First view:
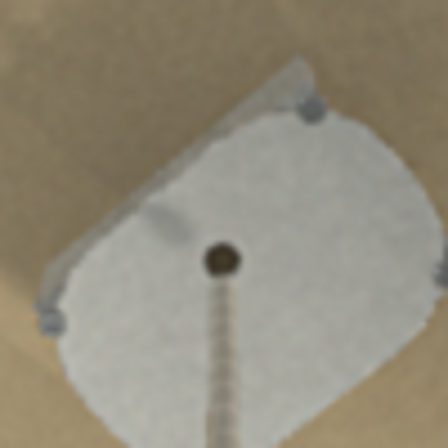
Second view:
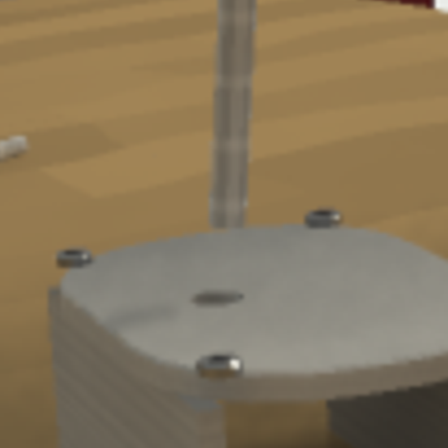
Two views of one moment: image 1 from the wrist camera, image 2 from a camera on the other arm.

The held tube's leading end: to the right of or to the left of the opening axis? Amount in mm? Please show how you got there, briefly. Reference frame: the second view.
Tip at (227, 224), opening at (216, 298)
Gap along the axis ≈ 9.3 mm
Pushed straight in, it lands at (230, 298)
Its miss has a component of 14.4 px to the right
Scale that way ≈ 8.33 px/mm
Offset = 14.4 / 8.33 = 1.7 mm
Answer: 1.7 mm right
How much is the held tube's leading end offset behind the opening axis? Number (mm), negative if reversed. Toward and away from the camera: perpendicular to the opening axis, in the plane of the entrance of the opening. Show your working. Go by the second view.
The second view: tip at (227, 224), opening at (216, 298)
The first view: tip at (222, 288), opening at (222, 261)
Let g be the gap along the axis, d the offset away from the second view's camera, and s the offset to the right in the second view
s ≈ 1.7 mm
In the second view it looks 8.8 mm out along the axis: 0.96 g + 0.27 d = 8.8
In the first view it looks 0.1 mm across the axis (right is positive): 0.94 d + 0.34 s = 0.1
Solving: g = 9.3 mm, d = -0.5 mm
Answer: -0.5
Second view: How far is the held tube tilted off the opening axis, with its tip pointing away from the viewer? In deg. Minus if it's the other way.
2
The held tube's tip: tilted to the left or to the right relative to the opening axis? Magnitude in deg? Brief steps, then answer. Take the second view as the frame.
Tip at (227, 224)
20 mm back along its center line: (234, 58)
If it were straight, that would be at (218, 57)
The difference has a component of 15.9 px to the right
At about 8.69 px/mm, that's 15.9 / 8.69 = 1.8 mm
Its back end leans asin(1.8 / 20) = 5° that way, so its tip points to the left
Answer: 5° left
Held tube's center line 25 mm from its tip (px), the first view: (223, 352)
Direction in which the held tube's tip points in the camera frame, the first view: [0.02, -0.45, 0.89]
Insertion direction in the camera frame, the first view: [0.02, -0.36, 0.93]
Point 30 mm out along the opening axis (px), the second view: (203, 52)
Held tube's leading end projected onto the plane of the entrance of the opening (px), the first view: (222, 272)
